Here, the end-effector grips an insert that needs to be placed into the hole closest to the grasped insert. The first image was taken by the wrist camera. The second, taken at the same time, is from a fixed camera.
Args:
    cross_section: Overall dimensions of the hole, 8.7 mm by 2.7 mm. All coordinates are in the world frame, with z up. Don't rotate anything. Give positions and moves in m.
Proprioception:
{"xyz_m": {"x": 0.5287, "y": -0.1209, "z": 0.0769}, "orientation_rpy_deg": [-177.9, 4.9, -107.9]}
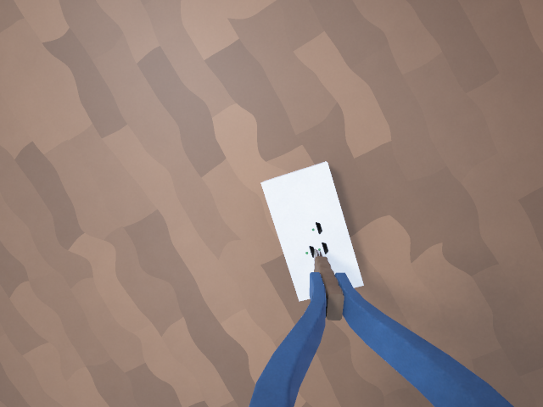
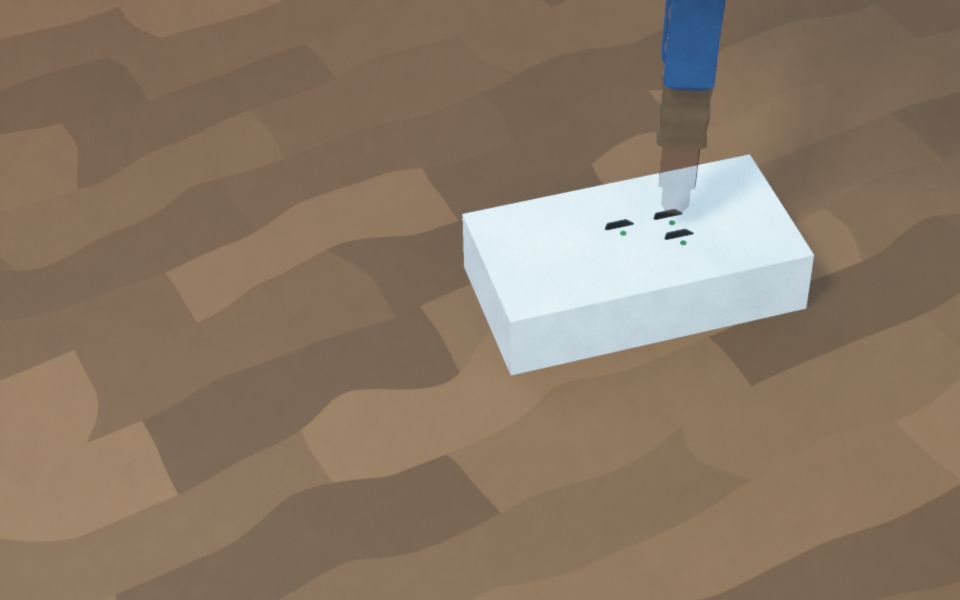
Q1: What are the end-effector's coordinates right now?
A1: {"x": 0.5287, "y": -0.1209, "z": 0.0769}
